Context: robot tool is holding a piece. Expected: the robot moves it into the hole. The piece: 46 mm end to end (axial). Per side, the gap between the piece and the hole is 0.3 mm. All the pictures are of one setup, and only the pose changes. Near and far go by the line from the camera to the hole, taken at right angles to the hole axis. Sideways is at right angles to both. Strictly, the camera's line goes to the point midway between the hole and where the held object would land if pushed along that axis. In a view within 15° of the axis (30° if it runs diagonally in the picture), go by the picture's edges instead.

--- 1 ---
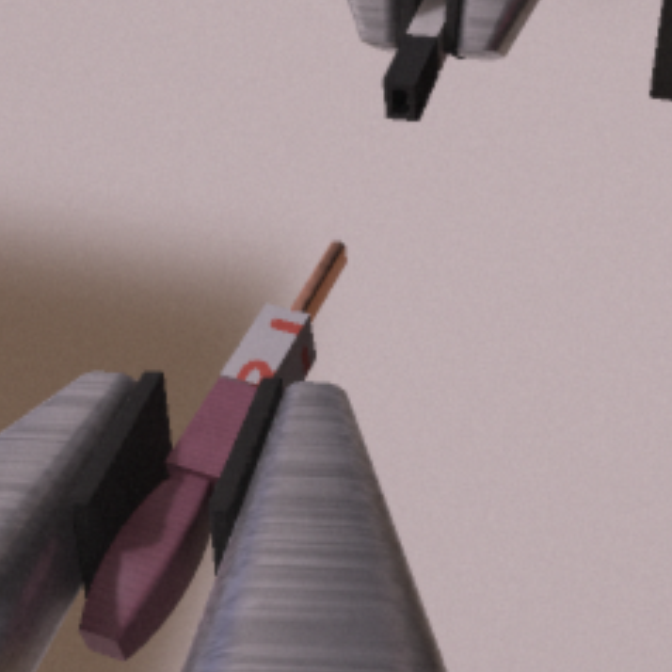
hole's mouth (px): x=400, y=102

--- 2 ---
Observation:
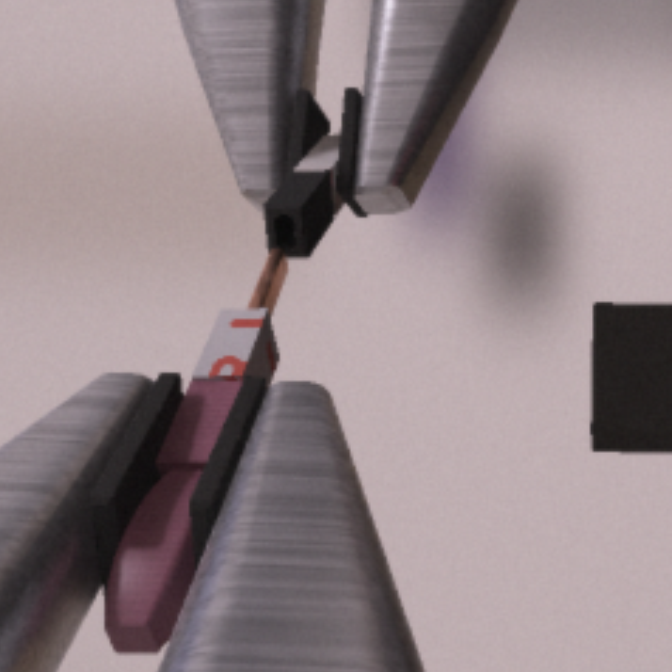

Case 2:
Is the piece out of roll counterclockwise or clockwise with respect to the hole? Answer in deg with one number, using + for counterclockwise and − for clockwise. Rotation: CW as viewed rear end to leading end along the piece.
-0.2
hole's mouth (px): x=285, y=232

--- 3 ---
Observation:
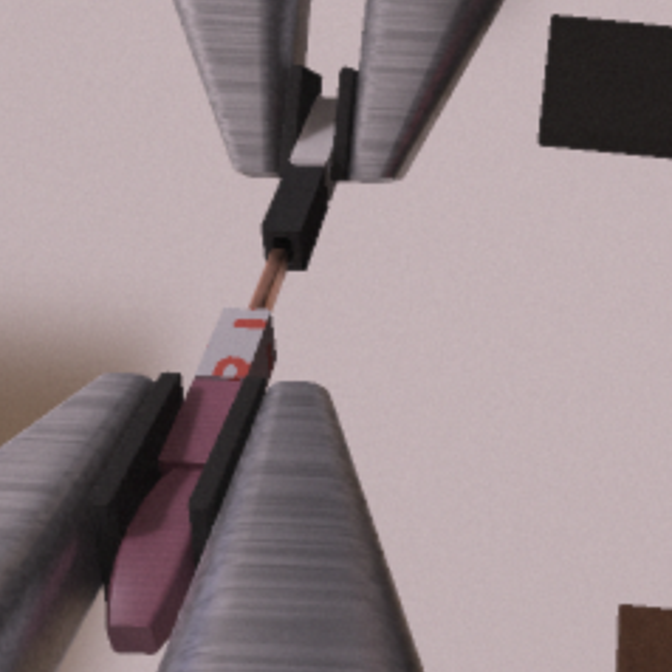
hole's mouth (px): x=282, y=251

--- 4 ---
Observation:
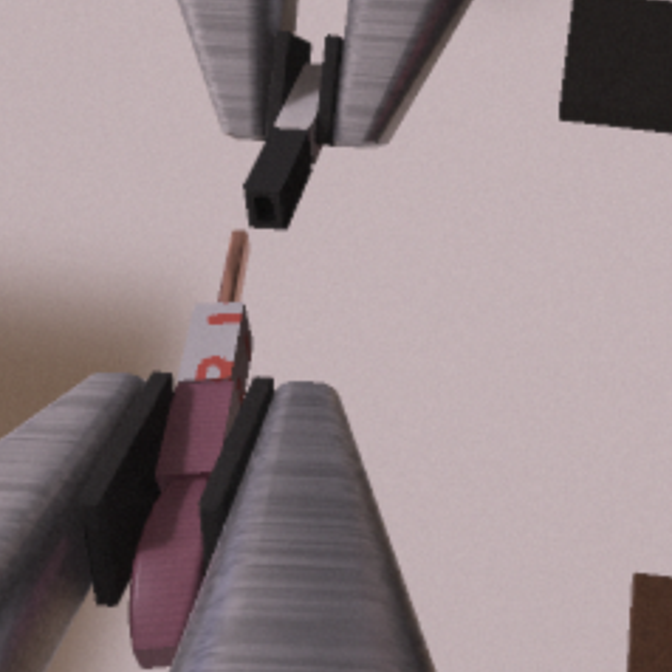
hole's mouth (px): x=264, y=210

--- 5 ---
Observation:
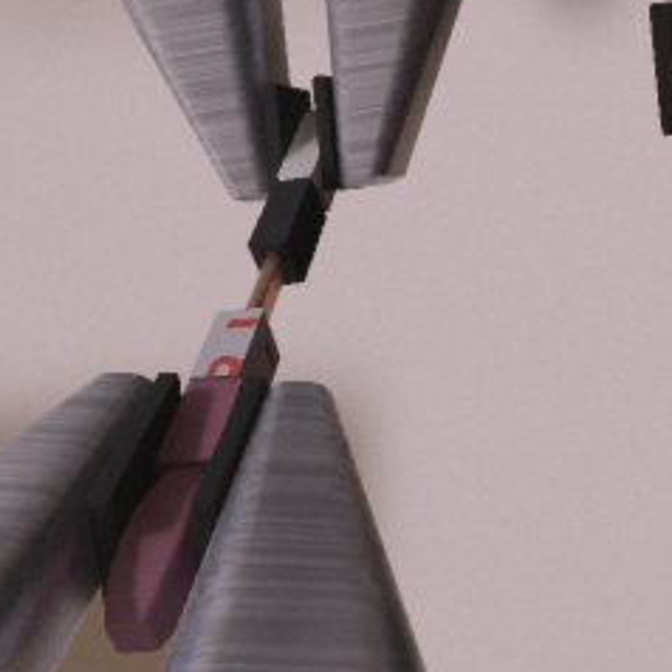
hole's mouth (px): x=275, y=266

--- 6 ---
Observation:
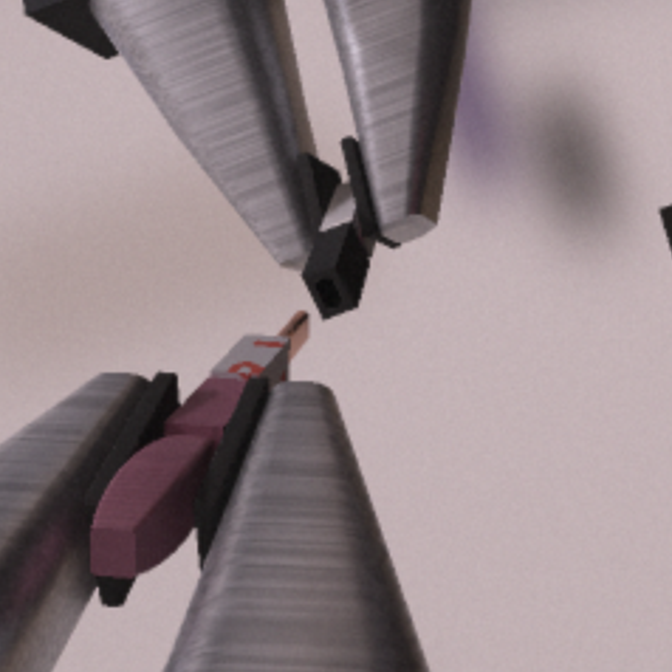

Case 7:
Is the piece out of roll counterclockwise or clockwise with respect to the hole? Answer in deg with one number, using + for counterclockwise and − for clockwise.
-23.1
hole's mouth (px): x=329, y=293

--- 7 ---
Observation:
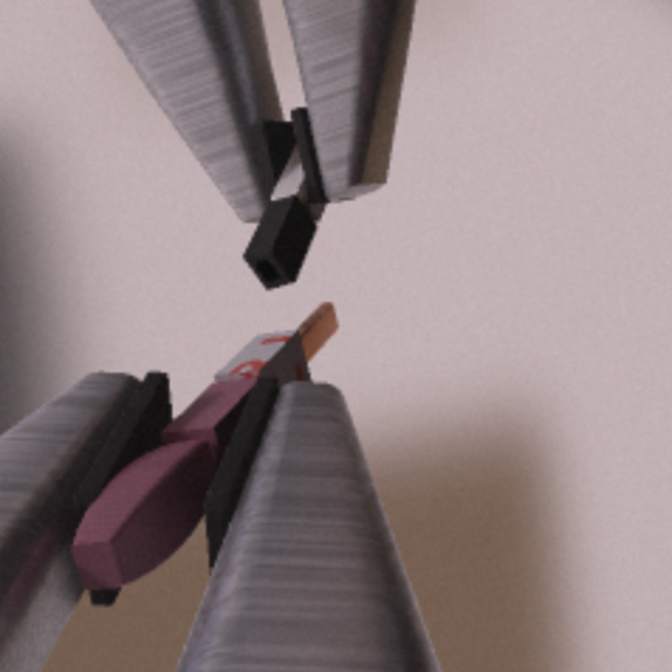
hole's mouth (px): x=268, y=271

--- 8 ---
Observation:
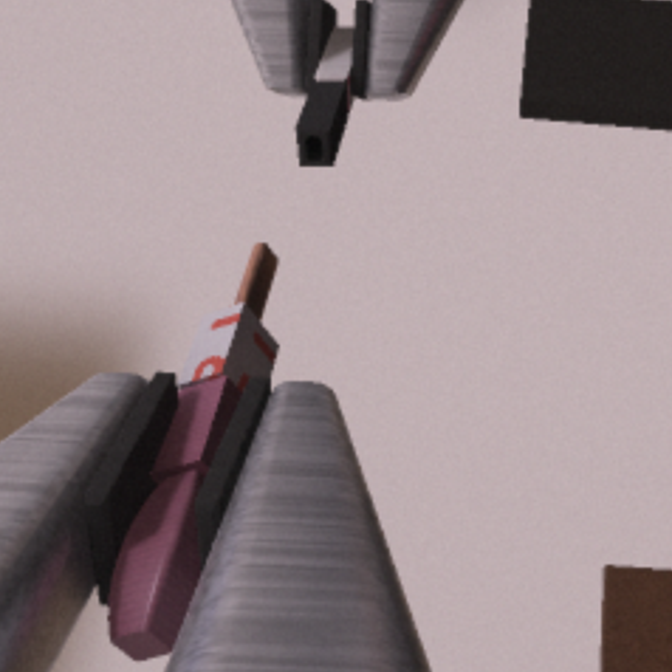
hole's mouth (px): x=314, y=148
